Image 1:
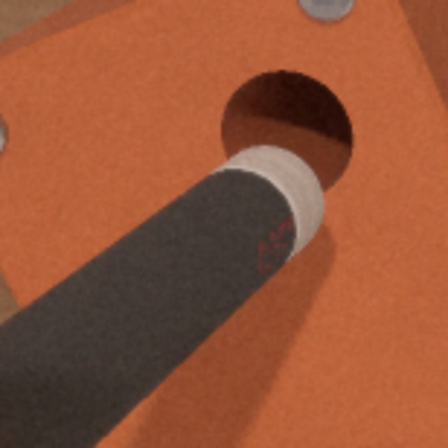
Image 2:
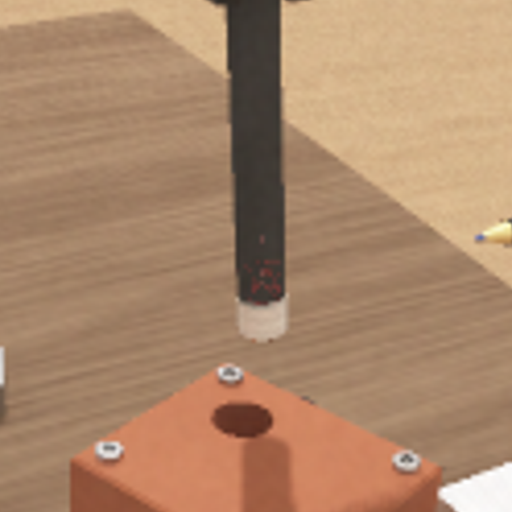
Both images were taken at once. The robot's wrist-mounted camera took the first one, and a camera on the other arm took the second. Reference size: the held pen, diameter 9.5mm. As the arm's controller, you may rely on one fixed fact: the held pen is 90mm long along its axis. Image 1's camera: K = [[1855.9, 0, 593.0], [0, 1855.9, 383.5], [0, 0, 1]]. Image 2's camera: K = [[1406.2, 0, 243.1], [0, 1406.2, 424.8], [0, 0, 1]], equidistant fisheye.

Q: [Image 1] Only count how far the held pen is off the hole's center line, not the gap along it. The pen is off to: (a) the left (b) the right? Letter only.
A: b
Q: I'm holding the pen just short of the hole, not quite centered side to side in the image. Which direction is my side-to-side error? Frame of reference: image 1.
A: Rightward.
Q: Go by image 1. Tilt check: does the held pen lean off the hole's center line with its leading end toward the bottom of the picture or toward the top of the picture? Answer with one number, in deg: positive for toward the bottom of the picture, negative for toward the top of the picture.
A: 1
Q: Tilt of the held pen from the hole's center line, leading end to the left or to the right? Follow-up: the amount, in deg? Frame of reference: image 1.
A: 5° right
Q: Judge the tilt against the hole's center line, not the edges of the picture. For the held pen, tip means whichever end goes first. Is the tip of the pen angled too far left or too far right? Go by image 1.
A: Too far right
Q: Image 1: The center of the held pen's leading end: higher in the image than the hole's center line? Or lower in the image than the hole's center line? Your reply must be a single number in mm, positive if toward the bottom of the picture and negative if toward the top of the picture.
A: 0
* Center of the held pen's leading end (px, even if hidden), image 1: [273, 197]
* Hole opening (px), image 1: [287, 136]
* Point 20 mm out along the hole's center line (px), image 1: [237, 194]
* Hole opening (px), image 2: [242, 419]
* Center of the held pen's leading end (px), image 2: [262, 331]
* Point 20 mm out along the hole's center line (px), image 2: [248, 336]
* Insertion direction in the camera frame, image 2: [-0.06, 0.81, 0.58]
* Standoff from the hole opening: 20 mm
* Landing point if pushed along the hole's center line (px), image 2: [256, 415]
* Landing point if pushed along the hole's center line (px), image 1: [319, 137]
